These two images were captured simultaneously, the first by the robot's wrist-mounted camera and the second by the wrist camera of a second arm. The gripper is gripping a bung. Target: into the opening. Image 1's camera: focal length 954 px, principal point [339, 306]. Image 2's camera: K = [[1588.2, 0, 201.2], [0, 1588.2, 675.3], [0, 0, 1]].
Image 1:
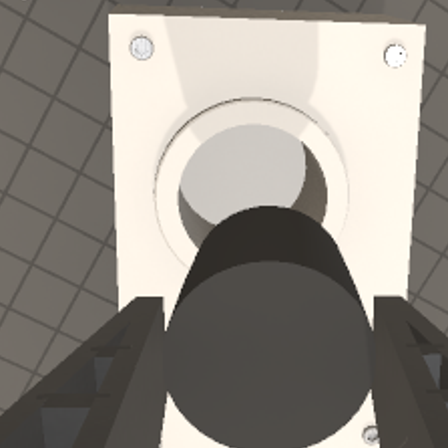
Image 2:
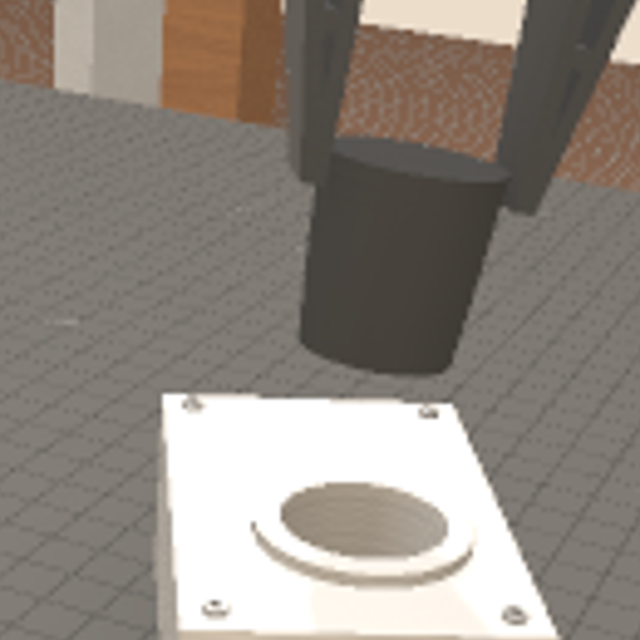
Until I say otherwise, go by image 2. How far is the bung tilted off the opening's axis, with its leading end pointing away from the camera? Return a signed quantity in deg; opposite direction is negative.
-5

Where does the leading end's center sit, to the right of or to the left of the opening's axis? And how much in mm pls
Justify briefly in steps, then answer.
Leading end at [374, 350], opening at [364, 519]
Gap along the axis ≈ 26.3 mm
Pushed straight in, it lands at [356, 500]
Its miss has a component of 9.8 px to the left
Scale that way ≈ 6.11 px/mm
Offset = 9.8 / 6.11 = 1.6 mm
So: 1.6 mm left

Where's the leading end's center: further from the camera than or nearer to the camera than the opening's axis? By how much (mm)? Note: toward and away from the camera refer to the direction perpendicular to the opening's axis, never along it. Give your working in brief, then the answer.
Image 2: leading end at [374, 350], opening at [364, 519]
Image 1: leading end at [269, 278], opening at [253, 199]
Let g be the gap along the axis, d the offset away from image 2's camera, and s the offset to the right in image 2
s ≈ -1.6 mm
In image 2 it looks 26.5 mm out along the axis: 0.9 g + 0.44 d = 26.5
In image 1 it looks 12.7 mm out along the axis: 0.25 g + 0.83 d - 0.5 s = 12.7
Solving: g = 26.3 mm, d = 6.4 mm
So: 6.4 mm further

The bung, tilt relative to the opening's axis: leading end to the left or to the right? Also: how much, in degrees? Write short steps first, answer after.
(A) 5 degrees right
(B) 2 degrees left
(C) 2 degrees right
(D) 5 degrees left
Leading end at [374, 350]
20 mm back along its center line: [401, 222]
If it were straight, that would be at [390, 223]
The difference has a component of 11.2 px to the right
At about 6.65 px/mm, that's 11.2 / 6.65 = 1.7 mm
Its back end leans asin(1.7 / 20) = 5° that way, so its leading end points to the left
So: D
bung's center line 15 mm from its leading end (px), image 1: [269, 316]
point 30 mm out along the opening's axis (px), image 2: [386, 343]
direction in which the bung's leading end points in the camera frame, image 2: [-0.15, 0.87, 0.47]
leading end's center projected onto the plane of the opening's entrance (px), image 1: [255, 235]
